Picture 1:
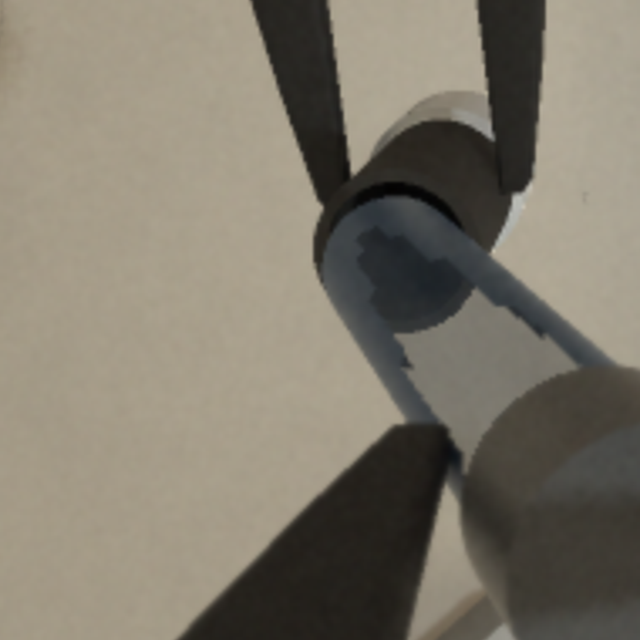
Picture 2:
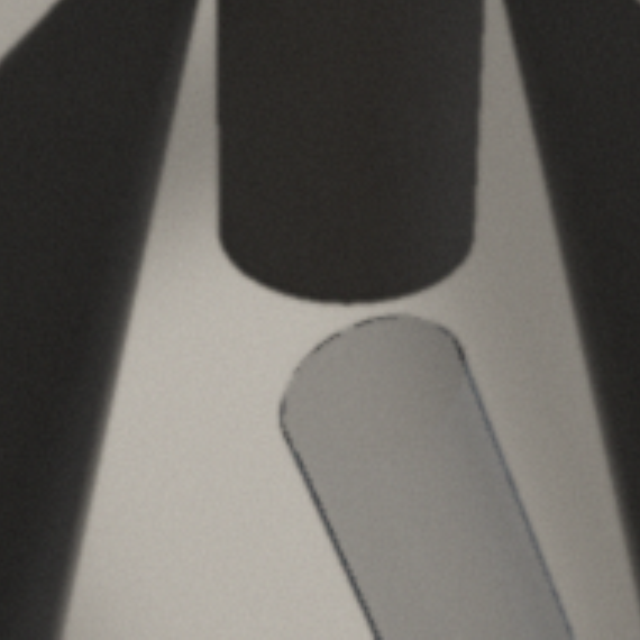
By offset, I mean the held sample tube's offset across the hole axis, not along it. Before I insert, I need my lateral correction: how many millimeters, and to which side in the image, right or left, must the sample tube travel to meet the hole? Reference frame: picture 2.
1.9 mm, left
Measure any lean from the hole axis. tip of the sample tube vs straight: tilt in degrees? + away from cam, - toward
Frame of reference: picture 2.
-2°
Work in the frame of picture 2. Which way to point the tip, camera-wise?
Away from the camera.
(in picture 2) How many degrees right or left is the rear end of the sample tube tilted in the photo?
20° right.
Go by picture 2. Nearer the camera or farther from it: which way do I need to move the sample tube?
Farther from it.
